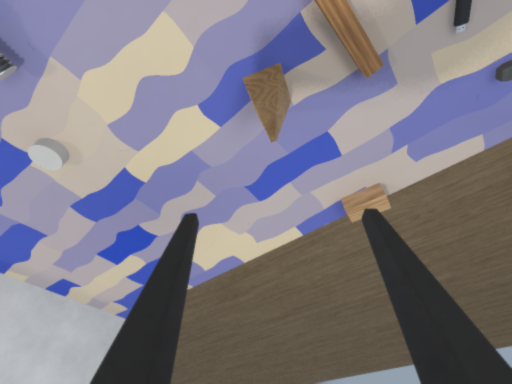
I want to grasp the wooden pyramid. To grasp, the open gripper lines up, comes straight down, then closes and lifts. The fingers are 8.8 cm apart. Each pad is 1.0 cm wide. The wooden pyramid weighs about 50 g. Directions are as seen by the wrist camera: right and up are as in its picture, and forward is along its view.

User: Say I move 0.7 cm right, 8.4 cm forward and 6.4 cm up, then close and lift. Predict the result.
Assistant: It's held firmly, and lifts cleanly.

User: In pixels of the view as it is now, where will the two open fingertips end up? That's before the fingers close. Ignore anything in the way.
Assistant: (227, 134) and (330, 131)

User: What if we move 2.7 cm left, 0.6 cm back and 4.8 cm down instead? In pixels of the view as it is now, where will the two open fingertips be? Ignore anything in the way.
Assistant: (143, 311) and (315, 308)

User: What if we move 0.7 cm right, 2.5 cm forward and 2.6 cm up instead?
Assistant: (218, 173) and (357, 169)

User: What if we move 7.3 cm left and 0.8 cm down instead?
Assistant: (61, 232) and (224, 228)
